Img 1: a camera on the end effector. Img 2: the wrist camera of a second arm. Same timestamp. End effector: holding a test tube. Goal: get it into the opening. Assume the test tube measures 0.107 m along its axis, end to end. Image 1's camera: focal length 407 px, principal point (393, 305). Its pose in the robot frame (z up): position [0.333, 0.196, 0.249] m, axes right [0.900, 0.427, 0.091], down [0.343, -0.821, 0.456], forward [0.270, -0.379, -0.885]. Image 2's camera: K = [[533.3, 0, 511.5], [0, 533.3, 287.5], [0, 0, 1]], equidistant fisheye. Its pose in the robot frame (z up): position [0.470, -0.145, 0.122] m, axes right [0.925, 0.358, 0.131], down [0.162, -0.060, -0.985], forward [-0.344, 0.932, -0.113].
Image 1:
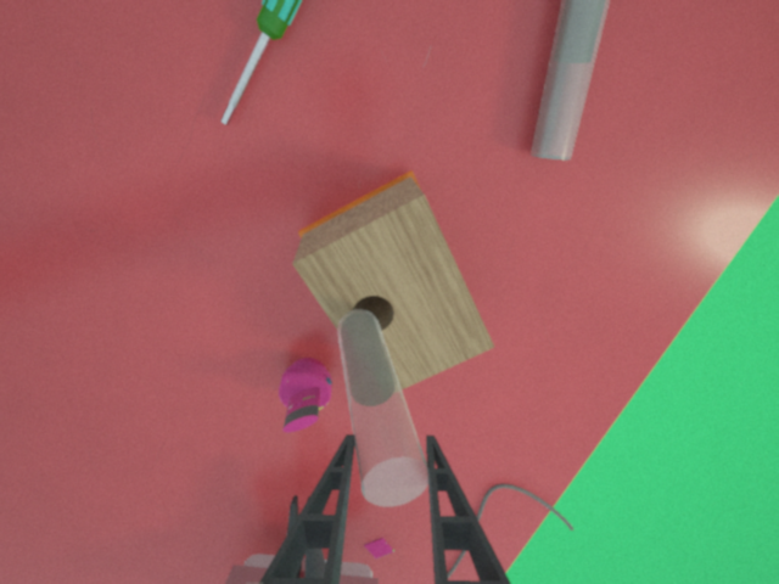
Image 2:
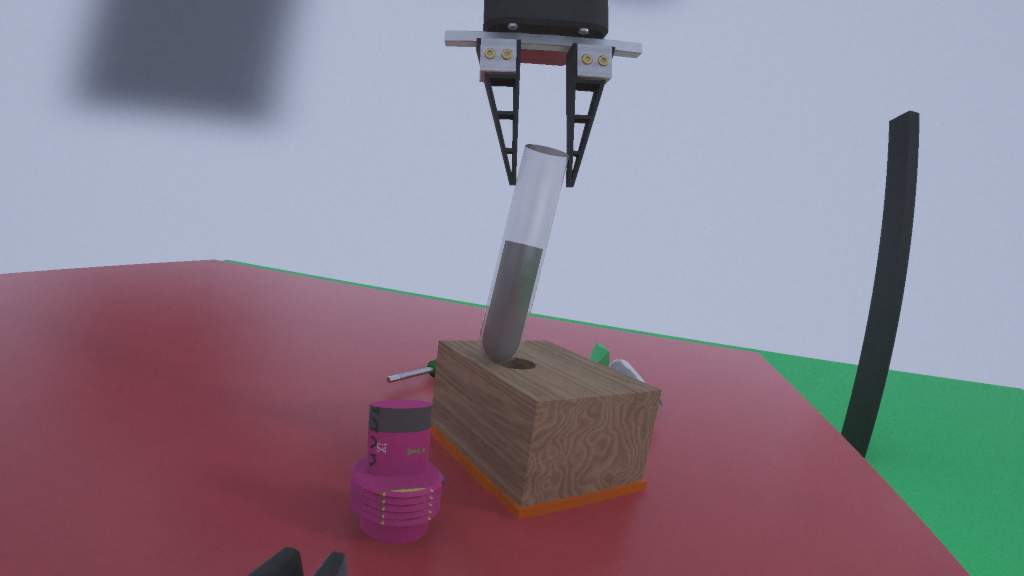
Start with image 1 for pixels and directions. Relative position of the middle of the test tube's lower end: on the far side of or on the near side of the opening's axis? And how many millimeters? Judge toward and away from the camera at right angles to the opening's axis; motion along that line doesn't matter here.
2.8 mm to the far side
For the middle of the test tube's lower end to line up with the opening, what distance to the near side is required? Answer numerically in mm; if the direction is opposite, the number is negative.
2.8
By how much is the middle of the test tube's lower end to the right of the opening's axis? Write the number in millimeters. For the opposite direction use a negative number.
-9.3
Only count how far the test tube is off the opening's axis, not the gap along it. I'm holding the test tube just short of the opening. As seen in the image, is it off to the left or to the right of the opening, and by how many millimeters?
To the left, 9.3 mm
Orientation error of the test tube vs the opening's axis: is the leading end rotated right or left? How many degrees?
6° left
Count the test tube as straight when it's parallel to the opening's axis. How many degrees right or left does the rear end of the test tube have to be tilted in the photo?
6° left.
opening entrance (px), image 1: (373, 314)
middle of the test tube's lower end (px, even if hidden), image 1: (356, 320)
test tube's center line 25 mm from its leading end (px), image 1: (362, 344)
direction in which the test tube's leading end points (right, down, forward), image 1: [-0.20, -0.45, 0.87]
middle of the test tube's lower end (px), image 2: (495, 361)
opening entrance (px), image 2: (513, 362)
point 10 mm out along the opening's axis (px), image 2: (516, 343)
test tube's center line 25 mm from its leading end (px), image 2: (507, 313)
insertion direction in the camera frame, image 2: [-0.13, 0.98, 0.11]
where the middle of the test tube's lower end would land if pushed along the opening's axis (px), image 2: (495, 362)
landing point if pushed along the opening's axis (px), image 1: (356, 320)
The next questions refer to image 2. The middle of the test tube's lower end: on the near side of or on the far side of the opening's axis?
near side
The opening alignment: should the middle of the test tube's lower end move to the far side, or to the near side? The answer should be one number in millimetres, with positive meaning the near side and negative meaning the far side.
-3.9
